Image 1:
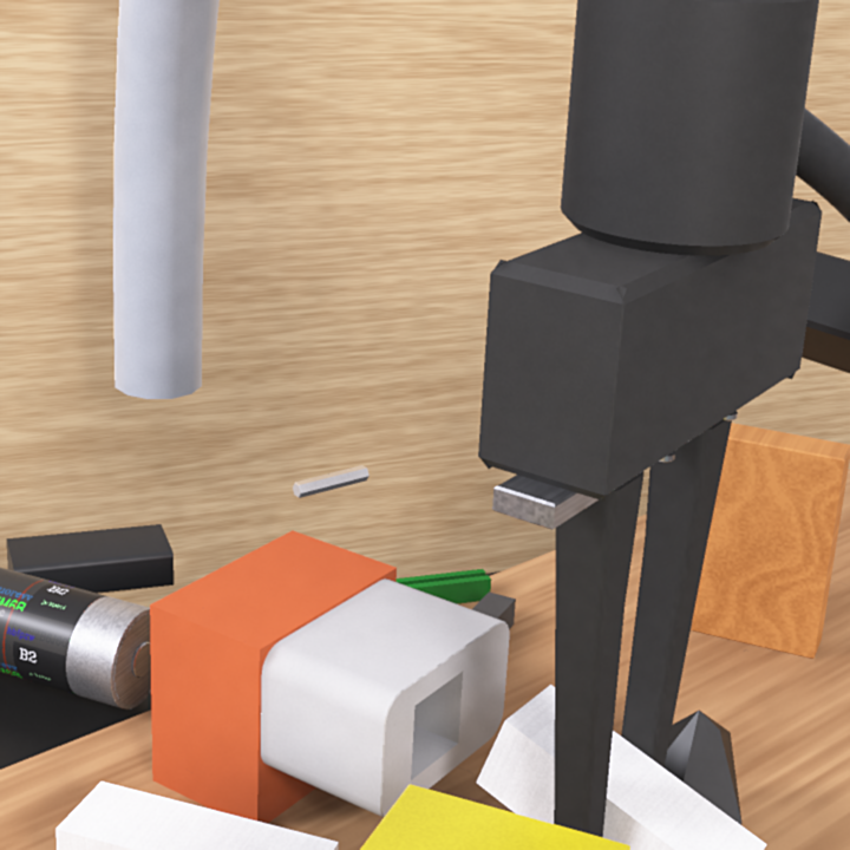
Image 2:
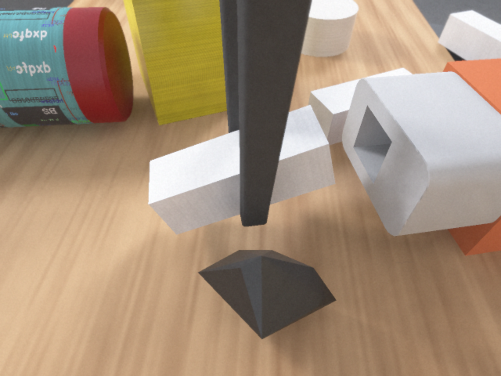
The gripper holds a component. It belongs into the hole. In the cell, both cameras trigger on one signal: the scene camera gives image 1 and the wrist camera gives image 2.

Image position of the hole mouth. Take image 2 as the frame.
[370, 144]

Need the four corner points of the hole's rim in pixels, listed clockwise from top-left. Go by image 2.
[367, 105], [392, 141], [373, 184], [353, 147]

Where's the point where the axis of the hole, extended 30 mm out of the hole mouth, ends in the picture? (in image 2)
[302, 151]

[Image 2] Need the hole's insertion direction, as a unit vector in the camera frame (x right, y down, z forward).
[0.99, -0.11, 0.13]

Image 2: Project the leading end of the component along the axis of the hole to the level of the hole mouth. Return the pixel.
[376, 139]

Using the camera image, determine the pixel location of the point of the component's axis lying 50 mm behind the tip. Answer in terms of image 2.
[207, 183]

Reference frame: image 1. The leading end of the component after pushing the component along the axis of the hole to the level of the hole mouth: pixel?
[443, 704]

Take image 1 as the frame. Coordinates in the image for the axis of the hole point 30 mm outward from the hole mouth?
[529, 763]

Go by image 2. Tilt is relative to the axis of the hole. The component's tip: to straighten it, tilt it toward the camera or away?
Away, by 13.1°.

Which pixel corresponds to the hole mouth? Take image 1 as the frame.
[437, 725]

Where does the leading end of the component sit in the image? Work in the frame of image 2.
[322, 144]

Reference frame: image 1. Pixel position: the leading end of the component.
[513, 733]

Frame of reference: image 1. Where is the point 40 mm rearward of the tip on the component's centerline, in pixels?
[633, 824]

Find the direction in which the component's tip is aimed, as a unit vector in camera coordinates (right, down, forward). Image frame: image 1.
[-0.76, -0.53, 0.37]

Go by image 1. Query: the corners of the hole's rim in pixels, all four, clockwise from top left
[414, 705], [463, 670], [458, 743], [410, 780]

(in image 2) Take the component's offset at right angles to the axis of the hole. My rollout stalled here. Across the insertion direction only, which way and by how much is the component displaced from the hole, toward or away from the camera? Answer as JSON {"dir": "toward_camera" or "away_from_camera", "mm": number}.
{"dir": "toward_camera", "mm": 6}

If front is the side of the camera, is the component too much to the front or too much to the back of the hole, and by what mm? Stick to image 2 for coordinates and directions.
Too much to the front, 6 mm.

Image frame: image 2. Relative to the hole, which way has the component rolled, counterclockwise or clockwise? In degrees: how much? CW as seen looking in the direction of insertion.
0.0 degrees

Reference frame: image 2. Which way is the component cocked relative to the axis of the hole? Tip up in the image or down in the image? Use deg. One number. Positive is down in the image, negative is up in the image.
-13.1

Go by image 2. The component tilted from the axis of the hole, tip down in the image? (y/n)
no
